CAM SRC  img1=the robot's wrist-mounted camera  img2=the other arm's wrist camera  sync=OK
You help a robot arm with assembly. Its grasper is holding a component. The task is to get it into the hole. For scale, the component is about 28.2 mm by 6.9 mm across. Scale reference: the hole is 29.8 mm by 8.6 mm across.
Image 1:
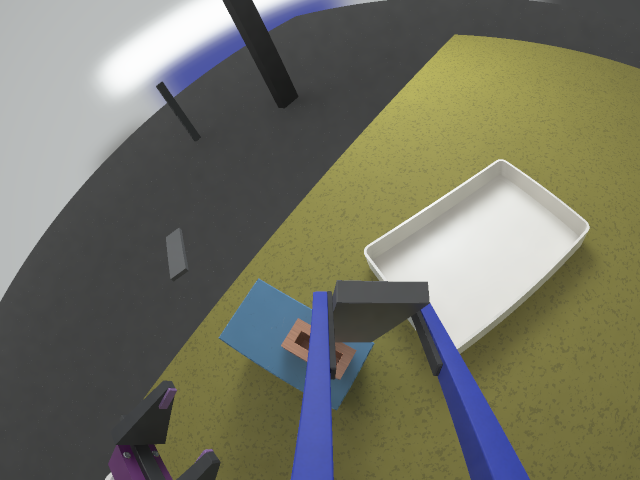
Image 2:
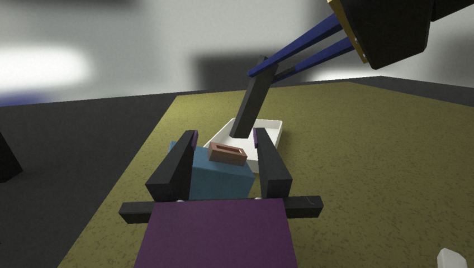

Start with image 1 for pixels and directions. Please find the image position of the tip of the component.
(347, 336)

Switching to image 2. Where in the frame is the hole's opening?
(228, 149)

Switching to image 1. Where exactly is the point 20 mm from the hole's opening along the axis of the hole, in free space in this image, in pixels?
(318, 344)

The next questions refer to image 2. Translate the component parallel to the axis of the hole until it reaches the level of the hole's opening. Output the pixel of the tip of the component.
(235, 146)

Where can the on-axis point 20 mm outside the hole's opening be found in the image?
(234, 133)

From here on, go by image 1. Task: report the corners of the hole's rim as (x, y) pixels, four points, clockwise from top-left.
(301, 331), (343, 354), (336, 366), (294, 342)

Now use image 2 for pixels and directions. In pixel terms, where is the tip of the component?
(238, 137)

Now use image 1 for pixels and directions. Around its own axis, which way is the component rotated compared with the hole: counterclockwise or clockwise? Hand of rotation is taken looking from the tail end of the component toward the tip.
Counterclockwise

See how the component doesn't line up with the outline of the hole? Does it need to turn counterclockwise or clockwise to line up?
clockwise

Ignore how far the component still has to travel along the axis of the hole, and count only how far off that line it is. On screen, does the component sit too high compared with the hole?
Yes

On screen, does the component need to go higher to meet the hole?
No

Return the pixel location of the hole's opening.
(318, 348)

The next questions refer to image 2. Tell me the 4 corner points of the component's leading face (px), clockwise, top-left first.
(228, 135), (244, 136), (247, 138), (232, 138)

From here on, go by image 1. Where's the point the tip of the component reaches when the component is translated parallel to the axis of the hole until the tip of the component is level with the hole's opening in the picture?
(345, 339)

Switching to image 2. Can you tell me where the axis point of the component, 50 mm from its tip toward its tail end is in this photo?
(254, 99)

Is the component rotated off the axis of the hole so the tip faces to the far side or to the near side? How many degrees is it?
Near side, 1°

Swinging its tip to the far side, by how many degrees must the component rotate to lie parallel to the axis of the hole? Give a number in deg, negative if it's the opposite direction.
1
